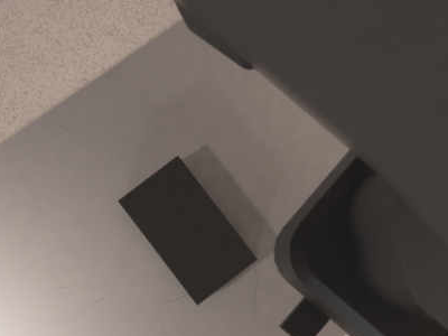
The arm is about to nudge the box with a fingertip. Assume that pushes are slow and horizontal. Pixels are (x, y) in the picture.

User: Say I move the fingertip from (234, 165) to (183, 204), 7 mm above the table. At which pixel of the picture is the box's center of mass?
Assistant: (187, 231)

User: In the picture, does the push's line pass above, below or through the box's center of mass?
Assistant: Above it

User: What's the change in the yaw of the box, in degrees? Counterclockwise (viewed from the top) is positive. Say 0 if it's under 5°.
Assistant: 23
